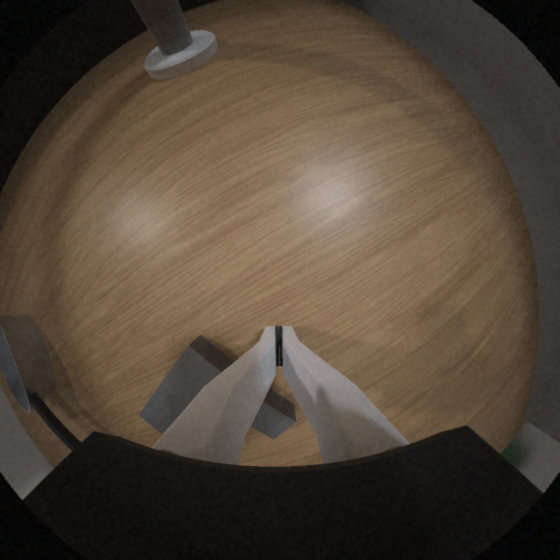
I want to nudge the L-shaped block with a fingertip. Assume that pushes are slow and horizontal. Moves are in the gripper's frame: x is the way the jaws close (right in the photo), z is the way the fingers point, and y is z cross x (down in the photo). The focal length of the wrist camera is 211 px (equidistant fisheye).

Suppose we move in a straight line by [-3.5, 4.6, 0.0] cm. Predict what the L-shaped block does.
It slides, and turns clockwise by about 15° (seen from above).

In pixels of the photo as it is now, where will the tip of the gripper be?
[232, 396]
